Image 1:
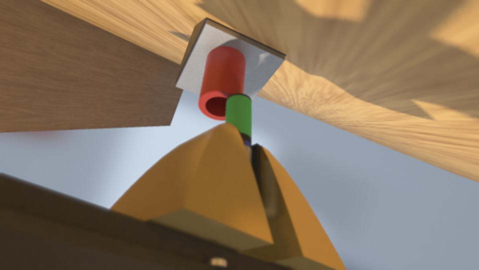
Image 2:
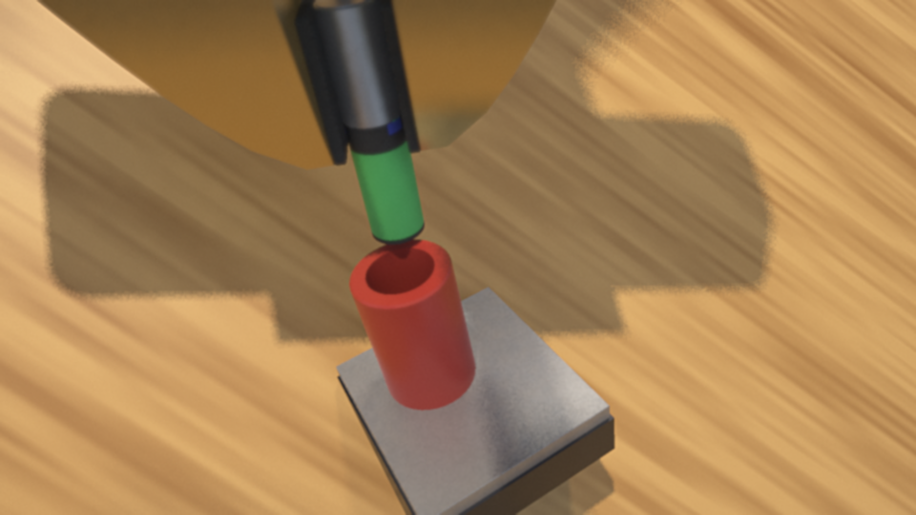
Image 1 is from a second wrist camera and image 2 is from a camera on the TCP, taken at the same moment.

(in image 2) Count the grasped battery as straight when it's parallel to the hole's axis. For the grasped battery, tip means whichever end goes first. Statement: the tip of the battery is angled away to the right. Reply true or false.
false

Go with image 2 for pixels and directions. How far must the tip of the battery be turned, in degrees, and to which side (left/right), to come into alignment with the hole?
3 degrees, right

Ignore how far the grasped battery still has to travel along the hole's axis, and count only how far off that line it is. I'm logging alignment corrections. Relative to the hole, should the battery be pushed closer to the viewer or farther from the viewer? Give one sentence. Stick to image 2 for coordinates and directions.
It should be pushed closer to the viewer.

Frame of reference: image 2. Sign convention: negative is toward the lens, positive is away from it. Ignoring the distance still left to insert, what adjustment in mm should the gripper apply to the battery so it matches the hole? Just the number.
-10
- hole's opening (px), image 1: [220, 107]
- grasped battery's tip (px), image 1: [239, 100]
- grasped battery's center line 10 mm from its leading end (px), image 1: [238, 120]
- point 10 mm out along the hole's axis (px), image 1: [217, 125]
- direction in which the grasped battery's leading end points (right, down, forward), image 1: [0.02, -0.82, 0.57]
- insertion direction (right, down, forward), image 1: [0.06, -0.80, 0.59]
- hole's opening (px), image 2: [399, 270]
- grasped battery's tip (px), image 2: [398, 230]
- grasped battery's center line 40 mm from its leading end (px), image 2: [352, 24]
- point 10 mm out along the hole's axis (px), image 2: [386, 227]
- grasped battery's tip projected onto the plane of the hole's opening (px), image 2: [400, 236]
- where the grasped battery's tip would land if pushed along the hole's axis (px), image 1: [239, 97]

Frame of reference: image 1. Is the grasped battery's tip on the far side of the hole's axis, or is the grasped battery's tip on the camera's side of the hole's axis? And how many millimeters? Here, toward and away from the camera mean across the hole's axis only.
camera's side, 7 mm

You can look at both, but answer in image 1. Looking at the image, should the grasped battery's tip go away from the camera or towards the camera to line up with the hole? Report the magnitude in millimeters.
away, 7 mm
